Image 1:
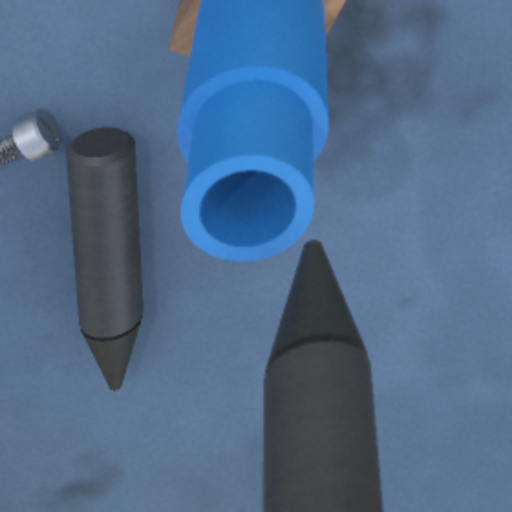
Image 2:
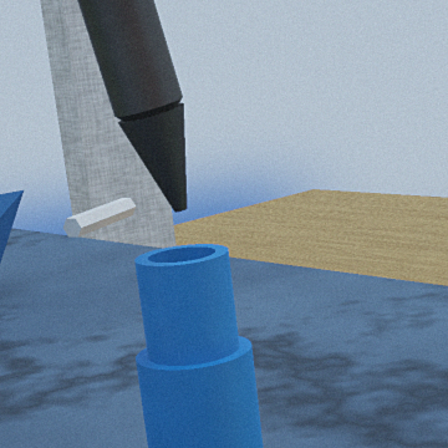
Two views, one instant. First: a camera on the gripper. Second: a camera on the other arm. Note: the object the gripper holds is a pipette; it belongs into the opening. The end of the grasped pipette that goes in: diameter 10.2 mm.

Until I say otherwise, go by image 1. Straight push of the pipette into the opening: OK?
Not yet. Tilt the pipette's tail end 10° toward the viewer, pivoting on its tip. Shift the pipette 7.3 mm to the left and 1.0 mm away from the viewer. Then guide it straight in.
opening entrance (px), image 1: (248, 209)
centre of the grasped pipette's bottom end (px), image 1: (312, 246)
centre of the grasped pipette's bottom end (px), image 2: (181, 210)
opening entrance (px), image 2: (181, 254)
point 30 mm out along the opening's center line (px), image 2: (157, 64)
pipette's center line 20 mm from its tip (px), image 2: (141, 81)
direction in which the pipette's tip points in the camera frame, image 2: [0.26, 0.92, 0.29]
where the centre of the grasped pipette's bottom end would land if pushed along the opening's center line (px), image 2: (187, 263)
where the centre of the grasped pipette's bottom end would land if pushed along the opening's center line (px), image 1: (312, 198)
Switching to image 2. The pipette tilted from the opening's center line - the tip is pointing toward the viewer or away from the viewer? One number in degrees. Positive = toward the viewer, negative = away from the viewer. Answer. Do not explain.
-1
